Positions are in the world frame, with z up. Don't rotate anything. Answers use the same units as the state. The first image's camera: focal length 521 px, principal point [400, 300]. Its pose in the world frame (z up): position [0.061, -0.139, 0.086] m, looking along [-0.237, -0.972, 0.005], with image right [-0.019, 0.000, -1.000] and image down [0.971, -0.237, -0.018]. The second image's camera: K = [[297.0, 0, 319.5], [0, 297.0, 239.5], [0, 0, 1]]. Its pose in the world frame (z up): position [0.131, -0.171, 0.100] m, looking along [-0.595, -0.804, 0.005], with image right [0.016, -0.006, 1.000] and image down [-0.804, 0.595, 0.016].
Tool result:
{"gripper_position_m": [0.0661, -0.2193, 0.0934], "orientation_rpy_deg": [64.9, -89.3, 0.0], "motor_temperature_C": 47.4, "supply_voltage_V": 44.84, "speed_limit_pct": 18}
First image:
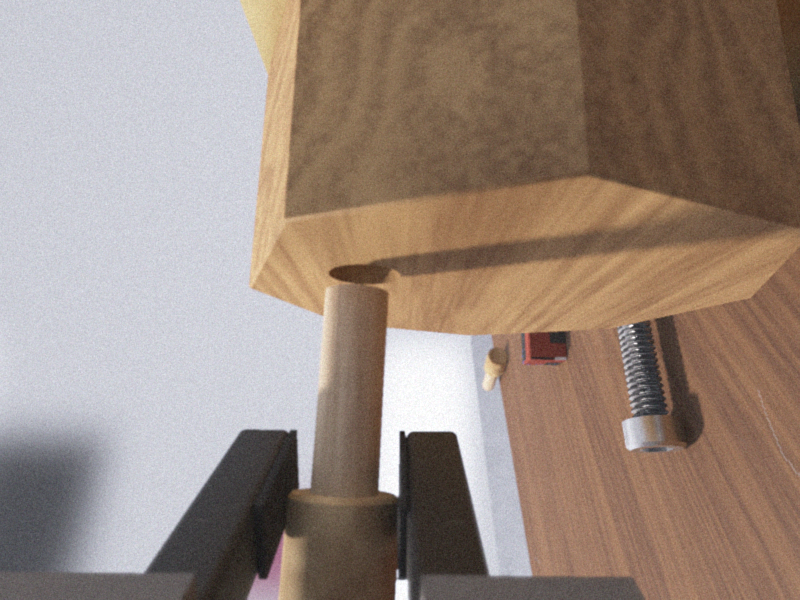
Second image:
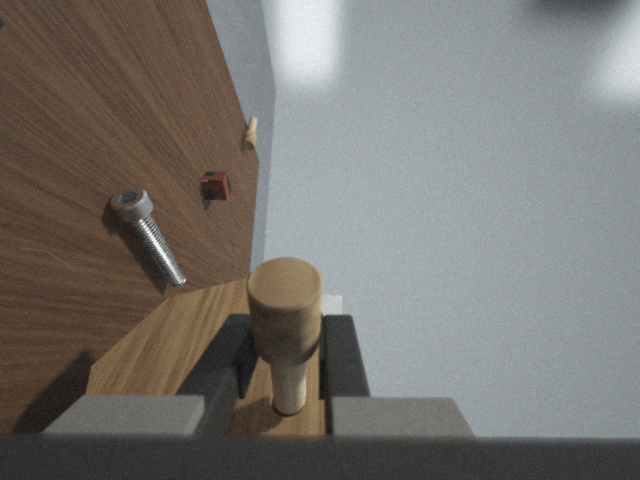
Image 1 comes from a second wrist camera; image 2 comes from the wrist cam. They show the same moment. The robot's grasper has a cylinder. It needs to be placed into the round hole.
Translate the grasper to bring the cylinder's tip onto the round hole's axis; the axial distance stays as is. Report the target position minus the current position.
[0.0000, -0.0013, -0.0008]
